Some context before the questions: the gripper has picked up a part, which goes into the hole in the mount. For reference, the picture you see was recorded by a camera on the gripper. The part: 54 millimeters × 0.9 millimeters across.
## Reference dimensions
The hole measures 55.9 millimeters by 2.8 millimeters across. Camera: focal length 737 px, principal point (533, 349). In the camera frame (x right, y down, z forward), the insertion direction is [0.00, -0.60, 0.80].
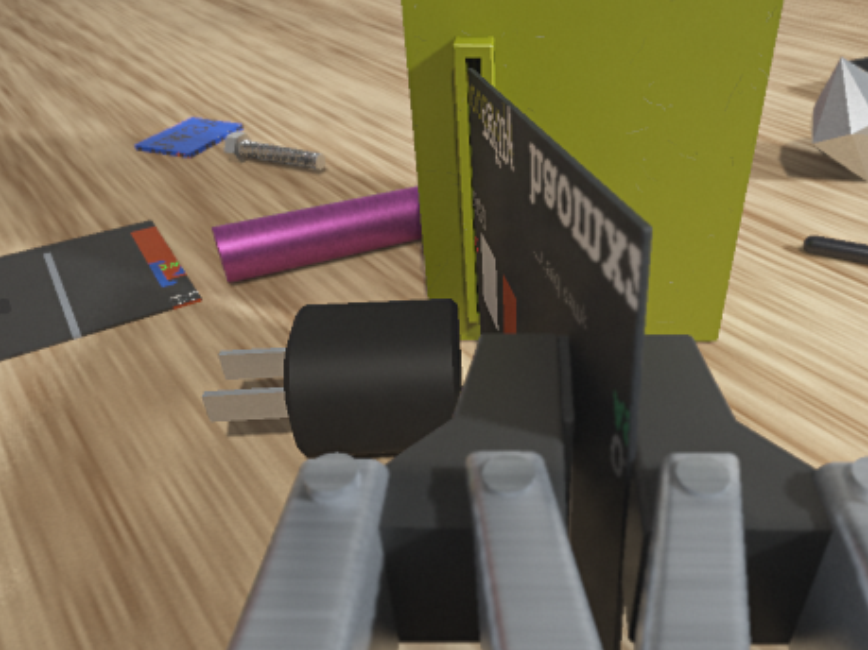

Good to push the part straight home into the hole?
No. Swing the part's tail end 12° to the left and 10° further from the camera, pivoting on its tip. Then guide it straight in.
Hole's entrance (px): (478, 201)
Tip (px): (476, 214)
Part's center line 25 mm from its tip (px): (502, 261)
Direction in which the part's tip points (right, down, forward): [-0.24, -0.47, 0.85]
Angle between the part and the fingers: 16°
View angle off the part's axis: 21°
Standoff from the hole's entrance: 5.9 mm
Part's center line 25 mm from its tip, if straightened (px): (467, 280)
